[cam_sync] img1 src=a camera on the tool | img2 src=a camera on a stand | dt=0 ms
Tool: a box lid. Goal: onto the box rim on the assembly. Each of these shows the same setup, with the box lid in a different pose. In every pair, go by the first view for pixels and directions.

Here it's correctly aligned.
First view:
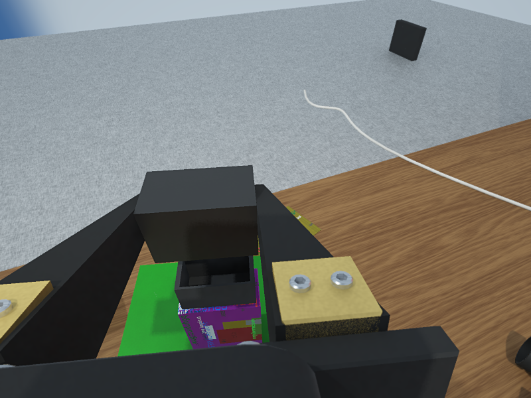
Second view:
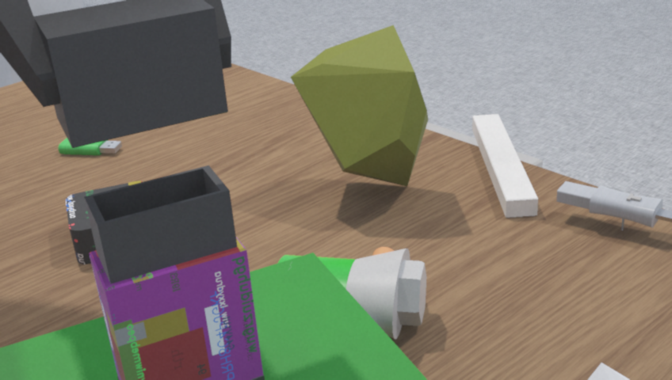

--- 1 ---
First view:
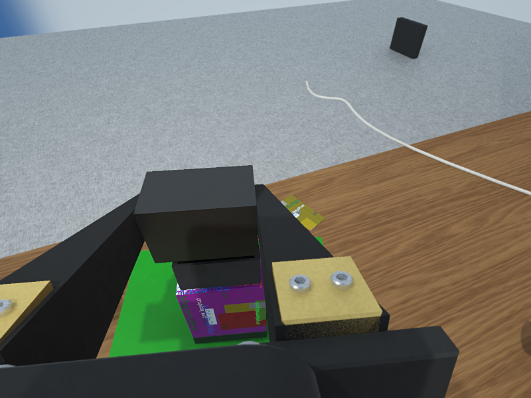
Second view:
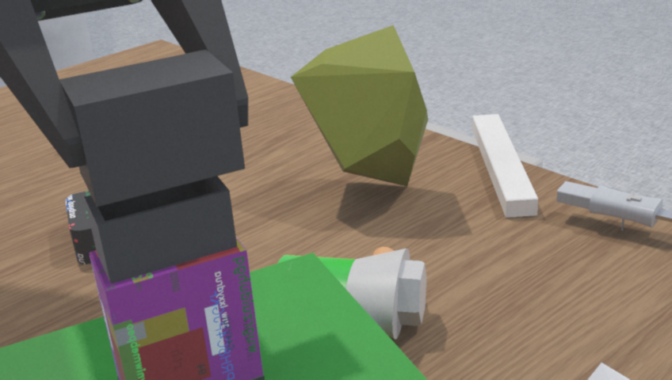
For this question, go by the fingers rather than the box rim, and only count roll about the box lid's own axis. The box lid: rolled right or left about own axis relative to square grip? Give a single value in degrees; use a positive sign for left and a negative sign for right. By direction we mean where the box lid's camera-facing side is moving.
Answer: 0.0
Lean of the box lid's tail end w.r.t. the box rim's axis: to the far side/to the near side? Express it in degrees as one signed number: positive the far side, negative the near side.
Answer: 0.0
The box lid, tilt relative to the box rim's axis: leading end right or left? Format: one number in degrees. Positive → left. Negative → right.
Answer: 0.0
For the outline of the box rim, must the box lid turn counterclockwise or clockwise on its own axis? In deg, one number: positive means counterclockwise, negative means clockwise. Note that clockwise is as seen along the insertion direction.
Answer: 0.0
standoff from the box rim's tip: 6.3 mm

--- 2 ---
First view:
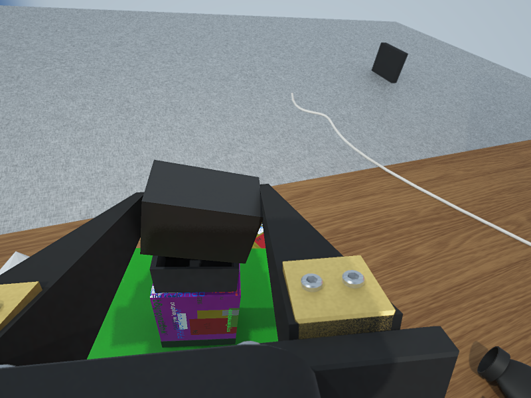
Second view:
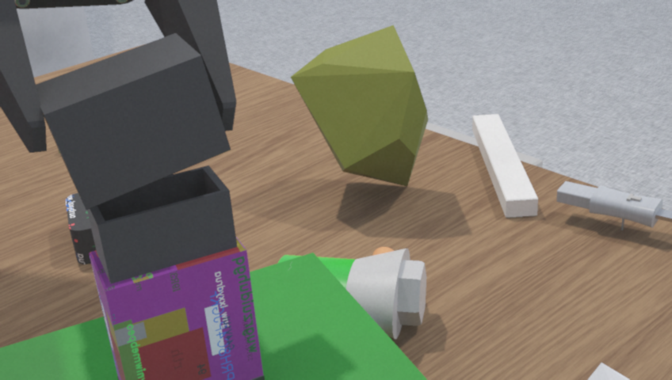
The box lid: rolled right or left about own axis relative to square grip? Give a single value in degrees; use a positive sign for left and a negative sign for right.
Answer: -0.3
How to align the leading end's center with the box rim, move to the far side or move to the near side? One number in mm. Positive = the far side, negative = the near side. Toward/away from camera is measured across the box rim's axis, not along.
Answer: 0.1
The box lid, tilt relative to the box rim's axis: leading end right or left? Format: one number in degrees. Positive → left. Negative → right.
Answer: 9.3
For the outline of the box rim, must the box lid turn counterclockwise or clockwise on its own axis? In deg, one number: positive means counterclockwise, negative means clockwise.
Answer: -0.2
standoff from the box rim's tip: 9.9 mm
